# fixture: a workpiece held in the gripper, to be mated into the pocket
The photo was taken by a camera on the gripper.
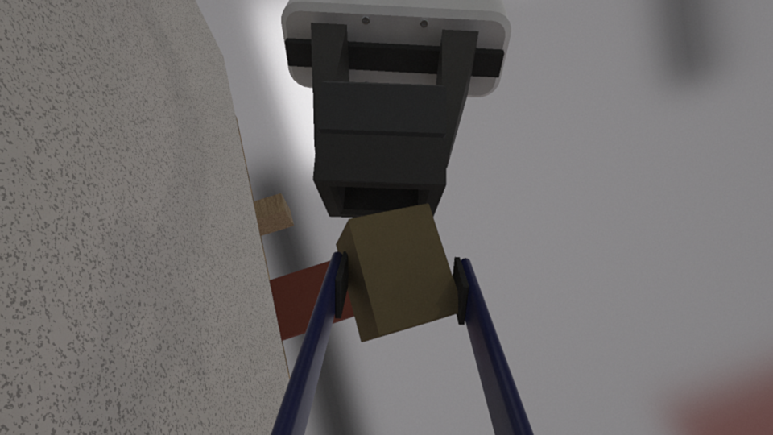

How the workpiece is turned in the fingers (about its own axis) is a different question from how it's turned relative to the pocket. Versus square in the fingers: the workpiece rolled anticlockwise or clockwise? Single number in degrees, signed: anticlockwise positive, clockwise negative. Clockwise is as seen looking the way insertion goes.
-15
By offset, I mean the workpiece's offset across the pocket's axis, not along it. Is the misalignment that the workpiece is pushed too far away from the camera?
No
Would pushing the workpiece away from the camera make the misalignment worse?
No
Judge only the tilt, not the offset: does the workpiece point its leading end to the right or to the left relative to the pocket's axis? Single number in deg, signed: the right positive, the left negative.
-18
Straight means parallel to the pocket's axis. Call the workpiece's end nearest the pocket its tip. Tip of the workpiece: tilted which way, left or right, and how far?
18° to the left
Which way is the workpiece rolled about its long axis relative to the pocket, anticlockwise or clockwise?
Clockwise
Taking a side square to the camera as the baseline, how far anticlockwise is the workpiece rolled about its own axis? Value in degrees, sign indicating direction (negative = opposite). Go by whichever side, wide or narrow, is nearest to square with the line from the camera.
-18
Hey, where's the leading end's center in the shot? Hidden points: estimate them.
(379, 224)
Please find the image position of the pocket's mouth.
(380, 203)
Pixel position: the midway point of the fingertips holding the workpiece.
(400, 271)
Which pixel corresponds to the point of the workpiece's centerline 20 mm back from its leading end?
(392, 270)
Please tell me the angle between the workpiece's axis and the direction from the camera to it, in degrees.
76
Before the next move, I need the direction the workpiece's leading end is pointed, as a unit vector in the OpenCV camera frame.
[-0.28, -0.92, 0.27]
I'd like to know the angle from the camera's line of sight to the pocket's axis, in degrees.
72
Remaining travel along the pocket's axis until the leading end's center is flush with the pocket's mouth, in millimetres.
12 mm
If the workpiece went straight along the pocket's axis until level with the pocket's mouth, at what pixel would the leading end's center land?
(380, 197)
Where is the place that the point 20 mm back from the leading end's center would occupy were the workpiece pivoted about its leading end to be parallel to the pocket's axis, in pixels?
(377, 272)
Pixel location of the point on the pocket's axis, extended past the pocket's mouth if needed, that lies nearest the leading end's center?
(379, 229)
